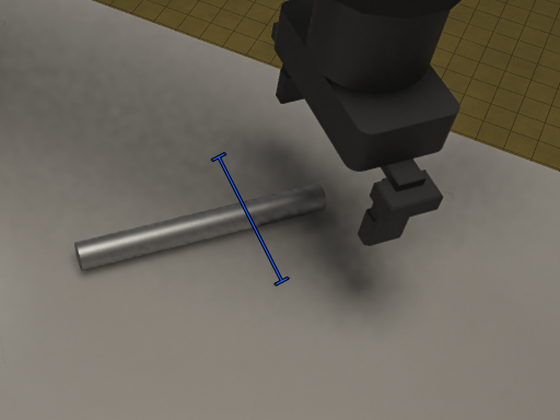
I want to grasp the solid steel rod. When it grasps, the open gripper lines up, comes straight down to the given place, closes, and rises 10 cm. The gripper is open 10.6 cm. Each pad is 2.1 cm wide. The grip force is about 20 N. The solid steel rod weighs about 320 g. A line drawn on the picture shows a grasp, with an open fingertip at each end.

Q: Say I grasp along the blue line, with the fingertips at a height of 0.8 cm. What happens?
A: It's held firmly, and lifts cleanly.
